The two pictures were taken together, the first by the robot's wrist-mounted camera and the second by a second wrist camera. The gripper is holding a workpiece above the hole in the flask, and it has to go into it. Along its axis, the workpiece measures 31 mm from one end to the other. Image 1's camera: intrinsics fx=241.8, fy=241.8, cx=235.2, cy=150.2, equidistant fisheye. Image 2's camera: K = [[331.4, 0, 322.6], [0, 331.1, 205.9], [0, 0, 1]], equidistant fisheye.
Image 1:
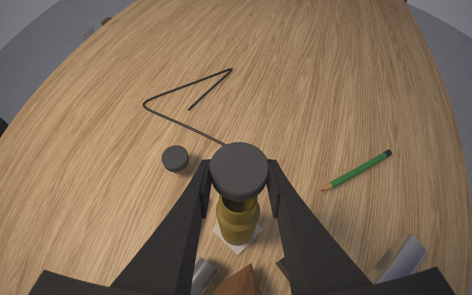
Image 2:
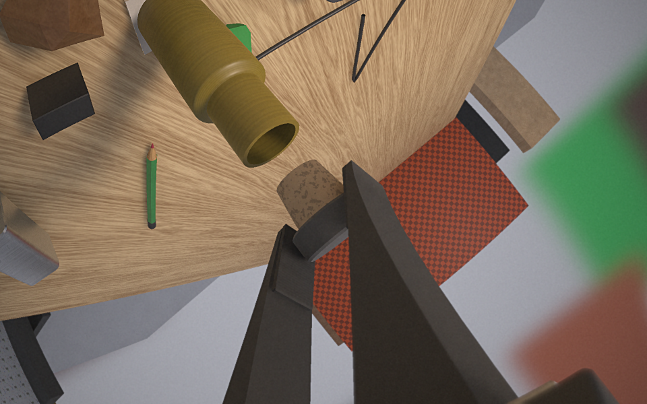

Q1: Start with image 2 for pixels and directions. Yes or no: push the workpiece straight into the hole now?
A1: Yes. It's lined up and straight, so guide it straight in.
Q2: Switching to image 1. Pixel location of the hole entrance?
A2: (238, 196)
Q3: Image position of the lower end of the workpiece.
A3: (238, 187)
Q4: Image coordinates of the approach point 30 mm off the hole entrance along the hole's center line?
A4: (238, 180)
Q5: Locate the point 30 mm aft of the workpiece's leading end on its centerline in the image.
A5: (239, 167)
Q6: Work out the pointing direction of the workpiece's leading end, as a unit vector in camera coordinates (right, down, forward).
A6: [0.00, 0.52, 0.86]
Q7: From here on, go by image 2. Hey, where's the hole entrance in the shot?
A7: (271, 144)
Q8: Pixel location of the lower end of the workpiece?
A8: (297, 176)
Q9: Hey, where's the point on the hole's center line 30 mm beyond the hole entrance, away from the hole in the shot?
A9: (314, 198)
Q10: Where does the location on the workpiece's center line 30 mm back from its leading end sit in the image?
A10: (343, 234)
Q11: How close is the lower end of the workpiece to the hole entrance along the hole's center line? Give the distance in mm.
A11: 18.4 mm
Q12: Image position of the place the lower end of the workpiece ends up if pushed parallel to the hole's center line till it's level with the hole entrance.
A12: (271, 144)
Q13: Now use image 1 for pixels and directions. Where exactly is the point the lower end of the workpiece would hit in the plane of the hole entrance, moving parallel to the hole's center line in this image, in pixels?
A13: (238, 196)
